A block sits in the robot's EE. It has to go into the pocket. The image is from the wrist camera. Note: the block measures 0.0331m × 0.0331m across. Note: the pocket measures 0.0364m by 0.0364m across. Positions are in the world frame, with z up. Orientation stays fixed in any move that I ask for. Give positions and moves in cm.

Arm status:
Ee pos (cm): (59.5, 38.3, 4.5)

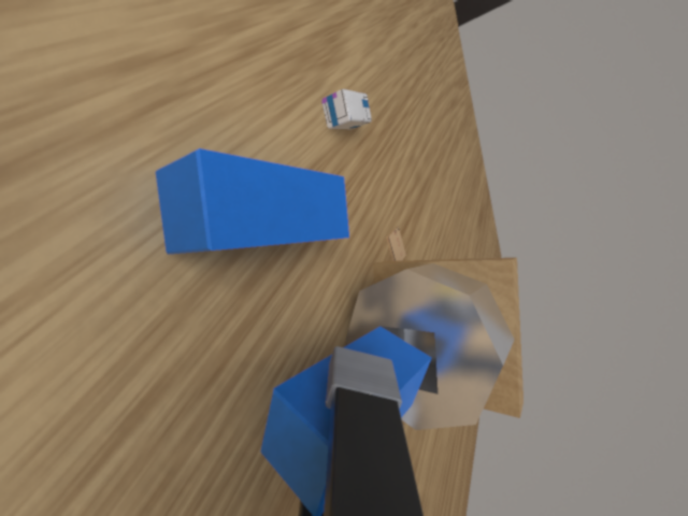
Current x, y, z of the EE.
(59.5, 38.3, 4.5)
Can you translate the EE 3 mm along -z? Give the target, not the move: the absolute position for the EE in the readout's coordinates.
(59.5, 38.3, 4.2)
